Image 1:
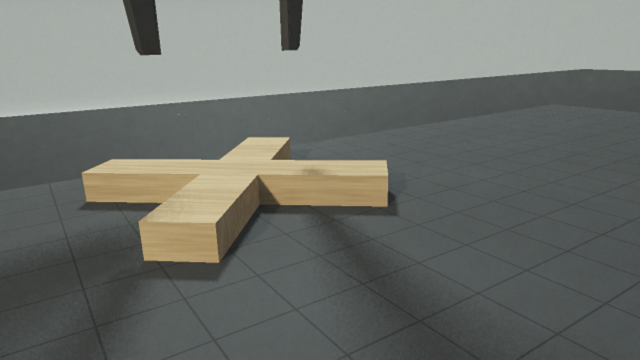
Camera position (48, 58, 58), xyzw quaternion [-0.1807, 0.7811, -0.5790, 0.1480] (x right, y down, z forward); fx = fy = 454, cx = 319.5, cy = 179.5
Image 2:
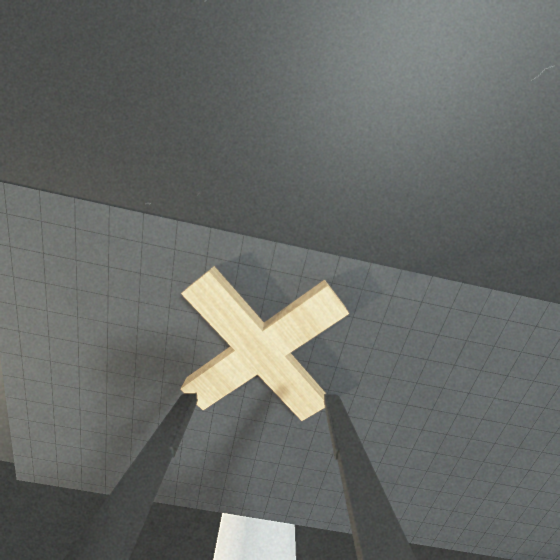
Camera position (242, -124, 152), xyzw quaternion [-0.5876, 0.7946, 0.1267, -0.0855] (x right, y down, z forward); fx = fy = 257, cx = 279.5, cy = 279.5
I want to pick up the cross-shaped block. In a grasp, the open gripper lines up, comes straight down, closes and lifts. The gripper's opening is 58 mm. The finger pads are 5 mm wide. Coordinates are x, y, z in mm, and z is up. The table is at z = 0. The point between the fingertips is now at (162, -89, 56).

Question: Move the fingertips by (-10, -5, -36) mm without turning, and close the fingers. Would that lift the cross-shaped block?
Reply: No.

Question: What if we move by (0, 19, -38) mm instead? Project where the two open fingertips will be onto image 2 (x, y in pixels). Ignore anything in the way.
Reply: (189, 358) and (284, 359)

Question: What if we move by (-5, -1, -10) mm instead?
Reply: (209, 390) and (325, 391)

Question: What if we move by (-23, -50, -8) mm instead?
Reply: (314, 398) and (431, 399)

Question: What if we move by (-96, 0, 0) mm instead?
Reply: (263, 529) and (365, 531)

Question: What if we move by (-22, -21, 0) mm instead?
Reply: (256, 423) and (378, 424)

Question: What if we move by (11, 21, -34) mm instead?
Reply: (176, 346) and (275, 347)

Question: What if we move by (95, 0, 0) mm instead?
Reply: (94, 186) and (257, 186)
